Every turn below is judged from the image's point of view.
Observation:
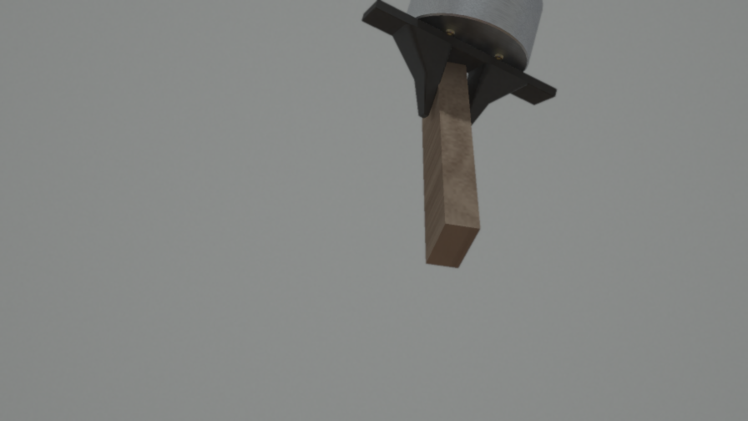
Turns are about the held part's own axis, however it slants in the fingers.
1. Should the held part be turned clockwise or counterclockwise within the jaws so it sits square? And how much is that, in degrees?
Clockwise, 16.2°
